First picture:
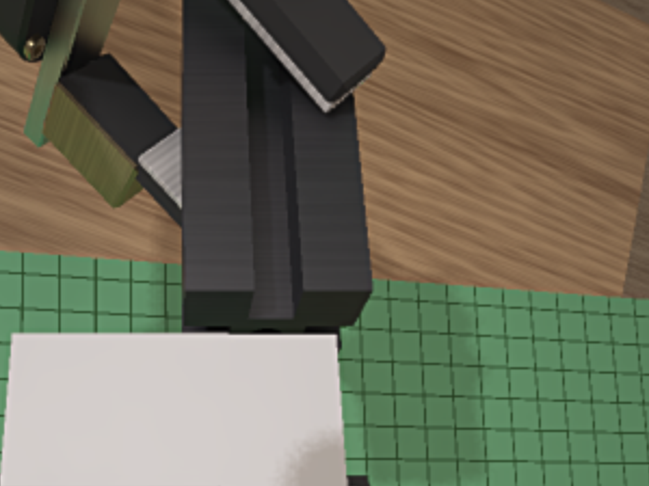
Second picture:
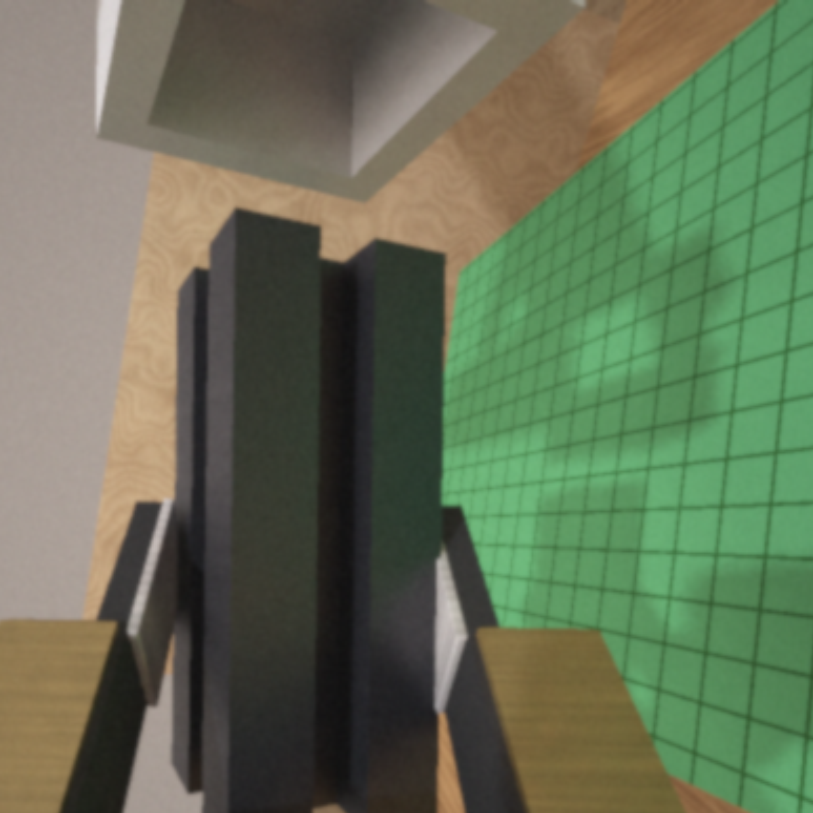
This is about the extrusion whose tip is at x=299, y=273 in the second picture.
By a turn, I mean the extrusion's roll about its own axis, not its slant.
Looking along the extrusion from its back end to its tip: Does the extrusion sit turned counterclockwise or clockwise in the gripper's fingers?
Clockwise
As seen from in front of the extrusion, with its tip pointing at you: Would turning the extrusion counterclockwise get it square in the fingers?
No
